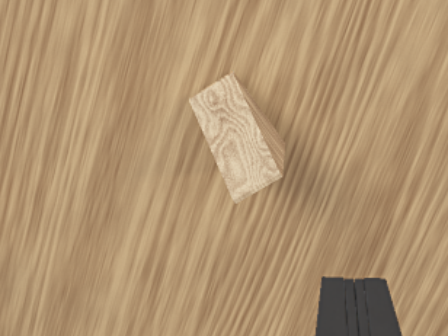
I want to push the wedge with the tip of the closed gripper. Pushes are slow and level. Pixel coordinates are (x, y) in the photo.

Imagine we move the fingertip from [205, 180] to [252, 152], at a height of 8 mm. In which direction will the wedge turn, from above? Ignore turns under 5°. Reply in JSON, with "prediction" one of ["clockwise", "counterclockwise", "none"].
{"prediction": "counterclockwise"}
